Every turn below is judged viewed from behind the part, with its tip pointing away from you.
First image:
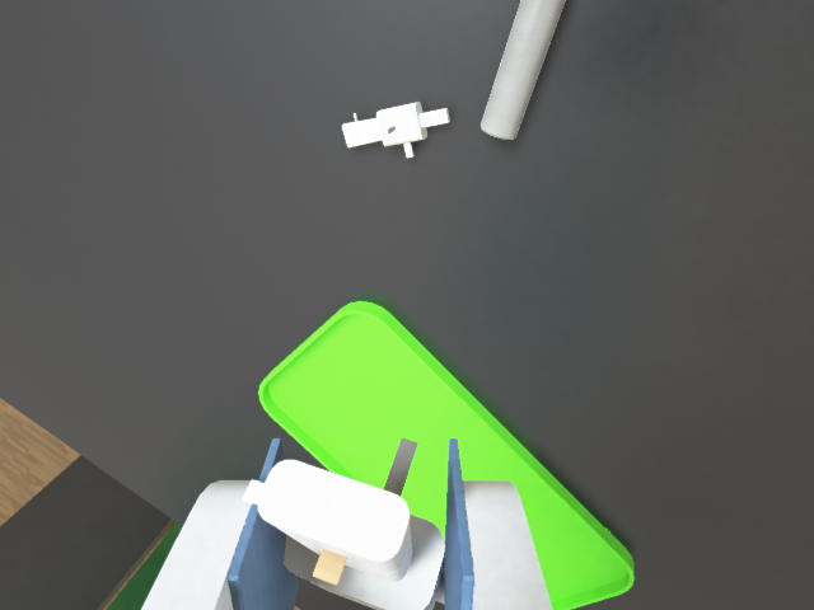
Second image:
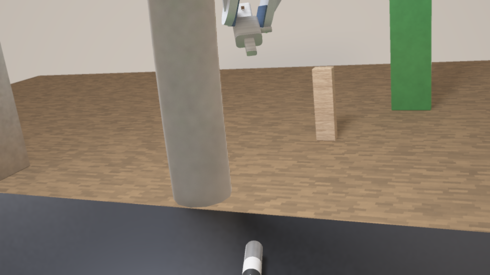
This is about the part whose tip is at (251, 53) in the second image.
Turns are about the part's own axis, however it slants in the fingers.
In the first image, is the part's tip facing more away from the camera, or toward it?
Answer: away
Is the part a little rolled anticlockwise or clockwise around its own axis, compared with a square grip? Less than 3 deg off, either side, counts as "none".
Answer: clockwise
